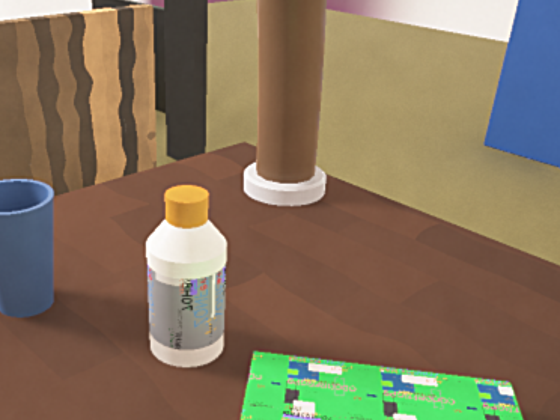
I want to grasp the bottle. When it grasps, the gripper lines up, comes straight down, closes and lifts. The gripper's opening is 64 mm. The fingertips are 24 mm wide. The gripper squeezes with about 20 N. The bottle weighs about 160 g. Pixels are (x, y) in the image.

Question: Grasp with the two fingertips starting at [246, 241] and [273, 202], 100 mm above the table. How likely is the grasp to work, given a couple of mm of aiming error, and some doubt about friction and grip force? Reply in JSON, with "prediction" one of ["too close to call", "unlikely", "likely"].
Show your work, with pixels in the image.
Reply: Way in: clear.
Between the pads: nothing. They close 18 mm to the side of it.
Answer: {"prediction": "unlikely"}
